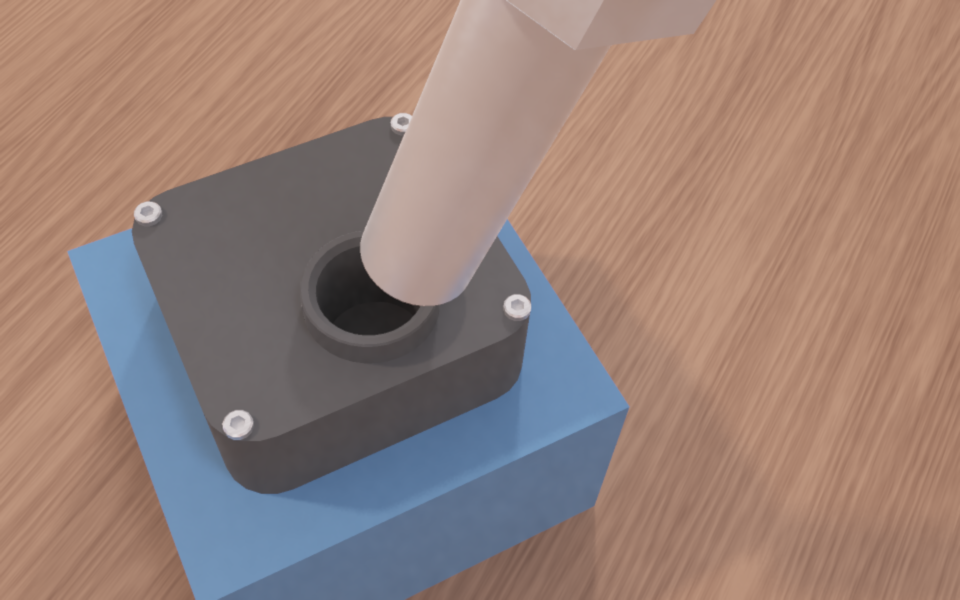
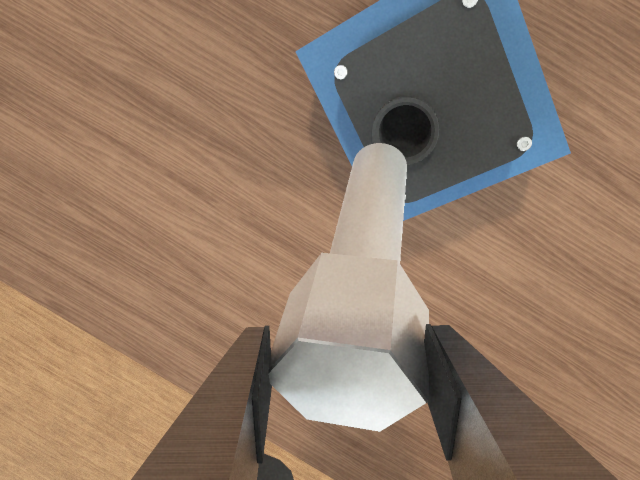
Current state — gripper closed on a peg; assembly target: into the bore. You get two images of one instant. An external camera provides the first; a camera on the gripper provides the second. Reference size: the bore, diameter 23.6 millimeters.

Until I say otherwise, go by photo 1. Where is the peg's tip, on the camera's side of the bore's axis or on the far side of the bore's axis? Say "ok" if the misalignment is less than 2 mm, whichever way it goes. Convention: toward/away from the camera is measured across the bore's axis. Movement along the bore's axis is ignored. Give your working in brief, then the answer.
Leading end at x=417, y=256, bore at x=369, y=285
Gap along the axis ≈ 23.9 mm
Pushed straight in, it lands at x=418, y=320
Its miss has a component of 38.3 px towards the camera
Scale that way ≈ 3.94 px/mm
Offset = 38.3 / 3.94 = 9.7 mm
=> Camera's side
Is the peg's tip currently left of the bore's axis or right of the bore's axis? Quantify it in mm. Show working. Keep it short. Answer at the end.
Leading end at x=417, y=256, bore at x=369, y=285
Gap along the axis ≈ 23.9 mm
Pushed straight in, it lands at x=418, y=320
Its miss has a component of 46.5 px right
Scale that way ≈ 4.69 px/mm
Offset = 46.5 / 4.69 = 9.9 mm
=> Right, 9.9 mm
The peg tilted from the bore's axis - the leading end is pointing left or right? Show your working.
Leading end at x=417, y=256
50 mm back along its center line: x=507, y=77
If it were straight, that would be at x=412, y=66
The difference has a component of 94.8 px right
At about 6.51 px/mm, that's 94.8 / 6.51 = 14.6 mm
Its back end leans asin(14.6 / 50) = 17° that way, so its leading end points left
=> Left
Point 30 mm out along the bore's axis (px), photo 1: x=361, y=199
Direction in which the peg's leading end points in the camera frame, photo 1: [-0.33, 0.52, 0.79]
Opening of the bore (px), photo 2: x=404, y=132
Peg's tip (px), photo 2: x=379, y=167
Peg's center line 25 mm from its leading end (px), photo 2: x=374, y=201
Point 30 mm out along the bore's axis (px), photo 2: x=401, y=144
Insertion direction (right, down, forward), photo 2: [0.21, -0.38, 0.90]
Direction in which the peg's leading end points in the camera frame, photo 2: [0.19, -0.63, 0.75]
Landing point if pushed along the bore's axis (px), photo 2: x=384, y=155
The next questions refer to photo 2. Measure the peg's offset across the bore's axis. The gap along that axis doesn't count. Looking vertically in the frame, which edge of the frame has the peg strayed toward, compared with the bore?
The bottom edge
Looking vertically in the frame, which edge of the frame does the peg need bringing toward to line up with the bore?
The top edge
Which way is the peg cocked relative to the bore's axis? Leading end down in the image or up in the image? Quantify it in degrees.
Up, 17 deg
